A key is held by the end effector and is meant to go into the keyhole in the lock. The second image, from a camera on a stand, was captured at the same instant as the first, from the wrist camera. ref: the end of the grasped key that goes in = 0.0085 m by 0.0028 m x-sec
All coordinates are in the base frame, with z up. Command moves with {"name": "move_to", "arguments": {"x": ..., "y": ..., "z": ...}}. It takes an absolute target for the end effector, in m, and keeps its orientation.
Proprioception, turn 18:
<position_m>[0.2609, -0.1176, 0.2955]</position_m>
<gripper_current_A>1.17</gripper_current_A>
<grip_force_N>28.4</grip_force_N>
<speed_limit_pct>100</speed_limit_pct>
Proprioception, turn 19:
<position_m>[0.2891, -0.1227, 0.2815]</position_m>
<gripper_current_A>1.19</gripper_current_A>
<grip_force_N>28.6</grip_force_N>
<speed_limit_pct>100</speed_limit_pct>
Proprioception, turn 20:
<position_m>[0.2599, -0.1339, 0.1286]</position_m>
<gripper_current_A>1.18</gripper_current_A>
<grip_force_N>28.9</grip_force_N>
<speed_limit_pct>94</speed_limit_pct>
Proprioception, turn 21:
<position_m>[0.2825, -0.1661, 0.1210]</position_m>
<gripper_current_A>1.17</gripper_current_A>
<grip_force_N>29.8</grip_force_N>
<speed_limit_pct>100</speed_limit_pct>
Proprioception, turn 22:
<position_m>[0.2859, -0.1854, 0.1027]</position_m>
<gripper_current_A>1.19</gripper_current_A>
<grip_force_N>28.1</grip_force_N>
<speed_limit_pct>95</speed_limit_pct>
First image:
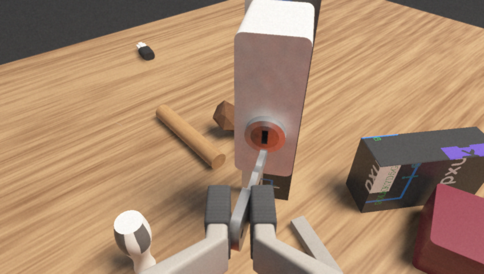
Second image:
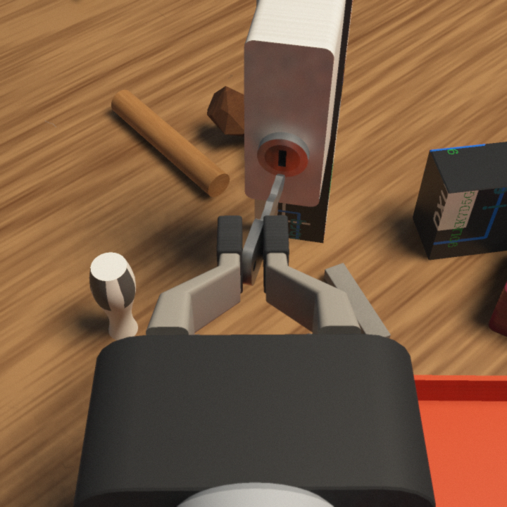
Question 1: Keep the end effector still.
{"name": "move_to", "arguments": {"x": 0.2859, "y": -0.1854, "z": 0.1027}}

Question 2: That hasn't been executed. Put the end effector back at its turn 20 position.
{"name": "move_to", "arguments": {"x": 0.2599, "y": -0.1339, "z": 0.1286}}

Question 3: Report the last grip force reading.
28.1 N
